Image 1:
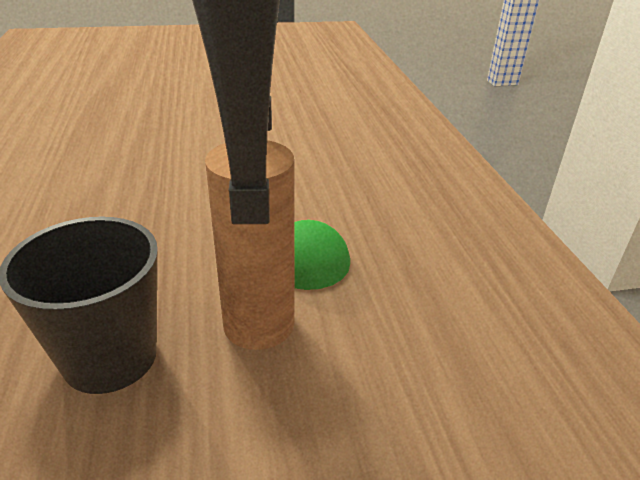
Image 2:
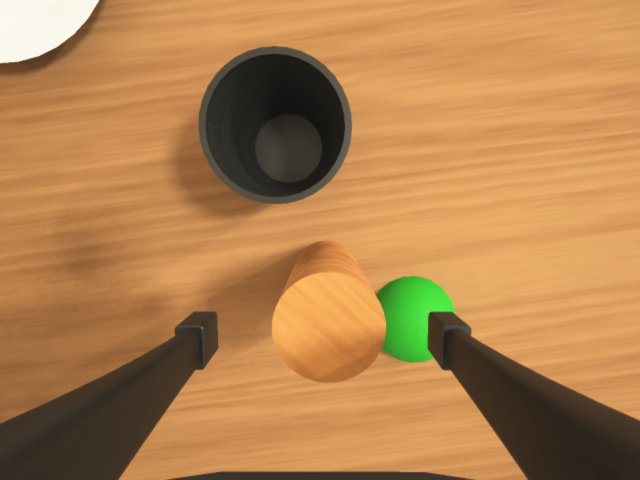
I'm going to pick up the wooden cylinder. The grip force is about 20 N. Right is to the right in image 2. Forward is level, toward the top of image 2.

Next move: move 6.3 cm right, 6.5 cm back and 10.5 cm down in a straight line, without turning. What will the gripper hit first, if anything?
Nothing
